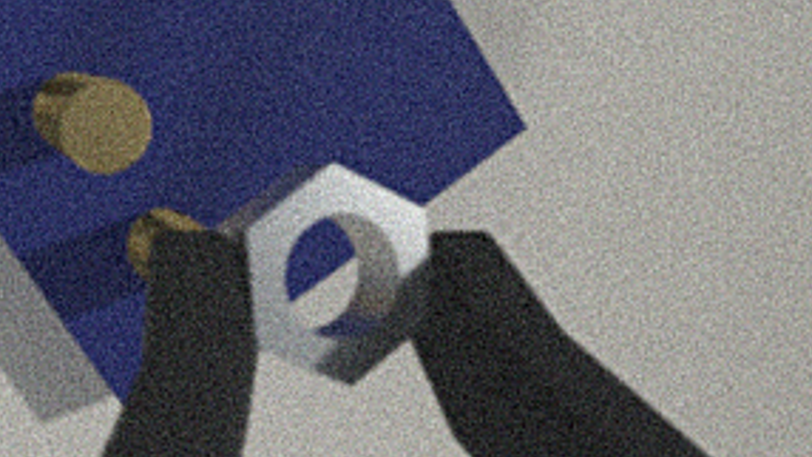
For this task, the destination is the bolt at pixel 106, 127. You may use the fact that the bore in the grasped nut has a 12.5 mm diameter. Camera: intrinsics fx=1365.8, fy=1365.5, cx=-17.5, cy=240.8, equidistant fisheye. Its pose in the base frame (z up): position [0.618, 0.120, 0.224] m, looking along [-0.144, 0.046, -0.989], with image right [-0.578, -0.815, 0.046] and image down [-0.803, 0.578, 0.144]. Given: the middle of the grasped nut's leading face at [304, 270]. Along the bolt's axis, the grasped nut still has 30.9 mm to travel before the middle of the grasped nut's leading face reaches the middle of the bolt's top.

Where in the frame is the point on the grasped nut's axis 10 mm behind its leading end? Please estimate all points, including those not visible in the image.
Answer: [342, 276]
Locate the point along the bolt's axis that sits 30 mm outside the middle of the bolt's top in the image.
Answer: [145, 145]
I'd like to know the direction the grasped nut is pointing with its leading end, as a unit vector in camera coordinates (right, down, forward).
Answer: [-0.15, -0.03, 0.99]
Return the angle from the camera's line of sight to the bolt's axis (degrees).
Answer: 9°
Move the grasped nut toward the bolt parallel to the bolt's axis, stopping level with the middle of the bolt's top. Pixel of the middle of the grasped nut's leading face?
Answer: [237, 230]
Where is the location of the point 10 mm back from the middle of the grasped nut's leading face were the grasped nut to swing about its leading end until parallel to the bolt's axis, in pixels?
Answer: [332, 287]
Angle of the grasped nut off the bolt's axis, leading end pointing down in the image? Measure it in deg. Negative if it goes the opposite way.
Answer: +6
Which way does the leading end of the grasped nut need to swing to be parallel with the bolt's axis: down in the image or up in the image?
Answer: Up
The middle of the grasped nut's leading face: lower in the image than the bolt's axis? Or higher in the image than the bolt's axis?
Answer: Lower
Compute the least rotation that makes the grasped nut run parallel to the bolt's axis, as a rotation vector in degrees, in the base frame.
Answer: [-8, -2, 0]
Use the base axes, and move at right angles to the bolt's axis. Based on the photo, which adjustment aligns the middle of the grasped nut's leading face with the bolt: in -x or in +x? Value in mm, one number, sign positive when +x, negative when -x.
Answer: +20.5
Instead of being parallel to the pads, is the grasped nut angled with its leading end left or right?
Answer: Left
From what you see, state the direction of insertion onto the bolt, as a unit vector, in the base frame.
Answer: [0.00, 0.00, -1.00]
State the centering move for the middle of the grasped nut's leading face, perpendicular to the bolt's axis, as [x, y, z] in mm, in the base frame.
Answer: [20.5, 6.4, 0.0]
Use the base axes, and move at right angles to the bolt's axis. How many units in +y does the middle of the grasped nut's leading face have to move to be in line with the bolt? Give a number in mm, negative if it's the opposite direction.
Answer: +6.4
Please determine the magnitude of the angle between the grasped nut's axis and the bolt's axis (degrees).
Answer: 9°
